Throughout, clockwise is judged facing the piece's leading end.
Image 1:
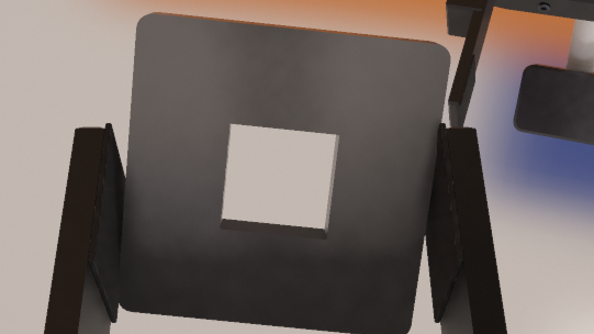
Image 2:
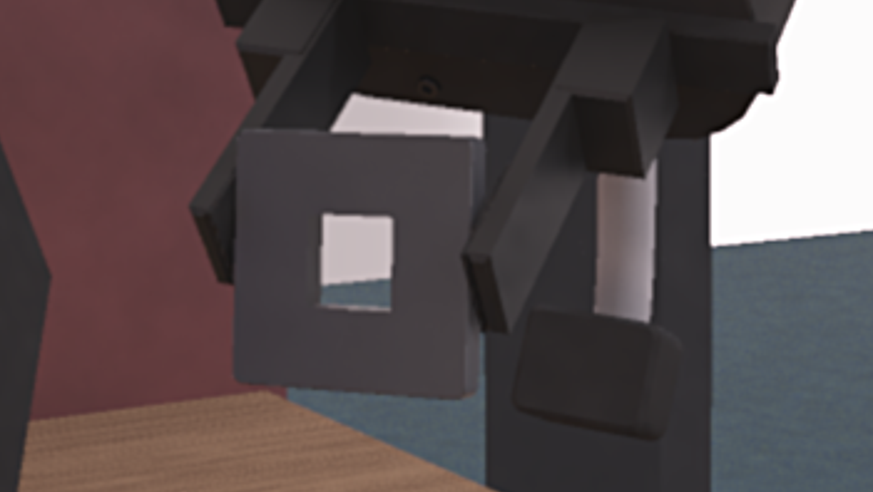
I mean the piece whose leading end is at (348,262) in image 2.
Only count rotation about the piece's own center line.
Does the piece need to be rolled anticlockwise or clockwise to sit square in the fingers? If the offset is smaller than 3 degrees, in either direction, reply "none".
clockwise
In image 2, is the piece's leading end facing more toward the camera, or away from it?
toward
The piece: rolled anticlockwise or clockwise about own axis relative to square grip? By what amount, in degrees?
anticlockwise, 6 degrees
